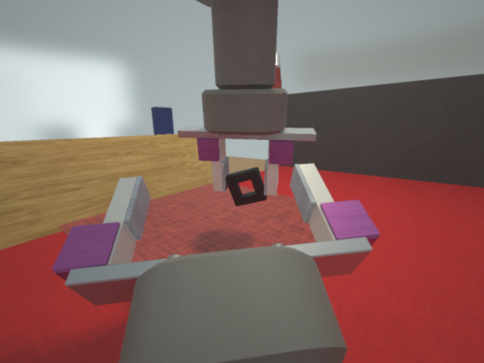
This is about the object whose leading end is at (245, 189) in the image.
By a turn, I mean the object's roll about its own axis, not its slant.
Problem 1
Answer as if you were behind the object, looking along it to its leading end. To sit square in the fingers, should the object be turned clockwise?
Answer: no

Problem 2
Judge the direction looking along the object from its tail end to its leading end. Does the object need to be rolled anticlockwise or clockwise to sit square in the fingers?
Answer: anticlockwise
